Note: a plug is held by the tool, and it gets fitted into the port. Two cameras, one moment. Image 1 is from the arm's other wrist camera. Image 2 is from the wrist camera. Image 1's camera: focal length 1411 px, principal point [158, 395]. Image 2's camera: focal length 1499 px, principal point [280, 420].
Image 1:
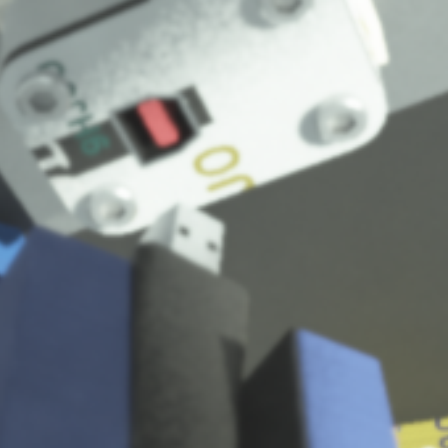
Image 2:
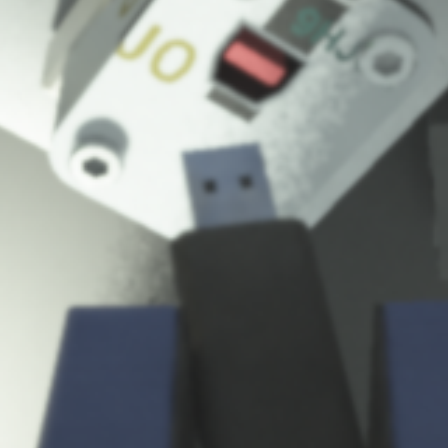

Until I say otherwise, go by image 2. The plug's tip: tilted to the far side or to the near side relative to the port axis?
Near side
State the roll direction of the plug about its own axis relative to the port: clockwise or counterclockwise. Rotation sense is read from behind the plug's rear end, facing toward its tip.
Counterclockwise
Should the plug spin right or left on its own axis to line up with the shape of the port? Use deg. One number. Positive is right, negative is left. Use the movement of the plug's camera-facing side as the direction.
36
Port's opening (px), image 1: [157, 127]
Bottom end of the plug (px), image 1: [185, 235]
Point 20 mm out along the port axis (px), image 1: [161, 236]
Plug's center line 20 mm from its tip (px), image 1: [170, 339]
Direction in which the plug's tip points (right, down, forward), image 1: [0.09, -0.62, 0.78]
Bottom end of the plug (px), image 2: [220, 171]
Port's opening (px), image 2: [254, 68]
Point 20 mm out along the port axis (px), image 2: [252, 186]
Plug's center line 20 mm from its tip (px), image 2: [252, 319]
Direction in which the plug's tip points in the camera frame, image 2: [-0.17, -0.79, 0.59]
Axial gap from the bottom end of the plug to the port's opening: 17.8 mm
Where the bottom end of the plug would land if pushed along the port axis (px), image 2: [225, 66]
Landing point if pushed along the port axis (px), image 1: [179, 138]
